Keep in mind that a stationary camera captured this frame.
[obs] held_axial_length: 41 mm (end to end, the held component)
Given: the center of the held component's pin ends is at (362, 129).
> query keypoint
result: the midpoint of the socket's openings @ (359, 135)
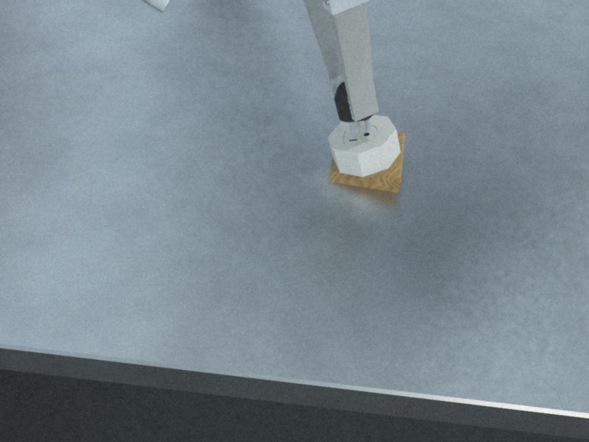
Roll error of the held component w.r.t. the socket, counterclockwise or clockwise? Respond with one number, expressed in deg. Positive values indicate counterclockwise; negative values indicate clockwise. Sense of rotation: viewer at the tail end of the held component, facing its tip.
-1
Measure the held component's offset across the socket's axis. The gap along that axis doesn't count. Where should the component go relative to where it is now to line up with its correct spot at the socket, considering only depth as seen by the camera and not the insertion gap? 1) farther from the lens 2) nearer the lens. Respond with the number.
1
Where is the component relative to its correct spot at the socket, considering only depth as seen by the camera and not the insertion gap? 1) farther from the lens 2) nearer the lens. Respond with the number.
2
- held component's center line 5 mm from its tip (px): (360, 124)
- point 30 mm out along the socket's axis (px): (352, 105)
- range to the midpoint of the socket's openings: 55.0 cm
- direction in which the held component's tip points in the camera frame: [0.26, 0.73, 0.63]
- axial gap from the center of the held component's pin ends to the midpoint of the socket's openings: 7 mm
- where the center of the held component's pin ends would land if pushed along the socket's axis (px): (363, 136)
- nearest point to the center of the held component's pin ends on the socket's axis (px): (358, 128)
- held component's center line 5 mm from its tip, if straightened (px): (360, 124)
